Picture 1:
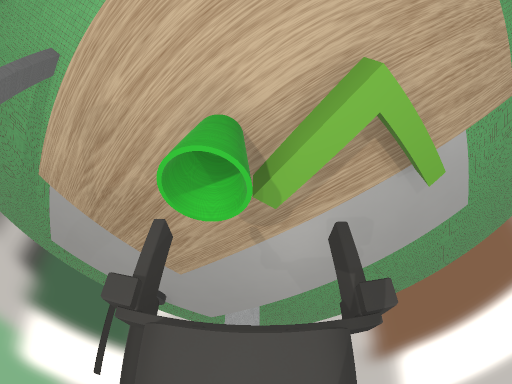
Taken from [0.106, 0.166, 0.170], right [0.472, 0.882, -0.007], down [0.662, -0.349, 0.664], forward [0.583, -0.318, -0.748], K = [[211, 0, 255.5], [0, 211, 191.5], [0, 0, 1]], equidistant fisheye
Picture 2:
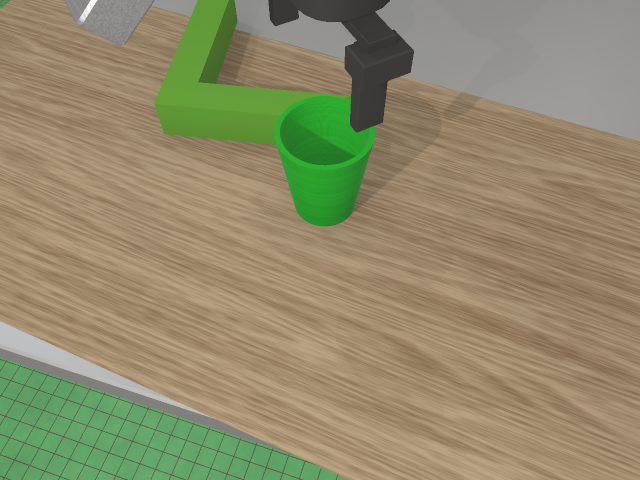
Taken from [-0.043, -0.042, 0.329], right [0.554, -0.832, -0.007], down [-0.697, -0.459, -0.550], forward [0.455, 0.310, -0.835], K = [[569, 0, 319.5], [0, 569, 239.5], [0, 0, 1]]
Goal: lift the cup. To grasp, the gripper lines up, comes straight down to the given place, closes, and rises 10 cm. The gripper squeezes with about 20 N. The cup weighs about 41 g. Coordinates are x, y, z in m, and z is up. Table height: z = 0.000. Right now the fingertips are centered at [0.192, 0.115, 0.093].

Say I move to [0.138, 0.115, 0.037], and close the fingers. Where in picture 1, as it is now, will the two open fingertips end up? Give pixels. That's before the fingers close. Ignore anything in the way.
[146, 122] and [287, 118]

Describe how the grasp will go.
It slips out as the fingers close.

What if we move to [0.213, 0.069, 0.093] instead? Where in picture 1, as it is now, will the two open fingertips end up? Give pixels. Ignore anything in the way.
[151, 257] and [276, 264]

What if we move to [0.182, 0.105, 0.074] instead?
[158, 201] and [305, 203]

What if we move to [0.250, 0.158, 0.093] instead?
[271, 257] and [391, 249]

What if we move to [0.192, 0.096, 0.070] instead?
[161, 211] and [297, 214]
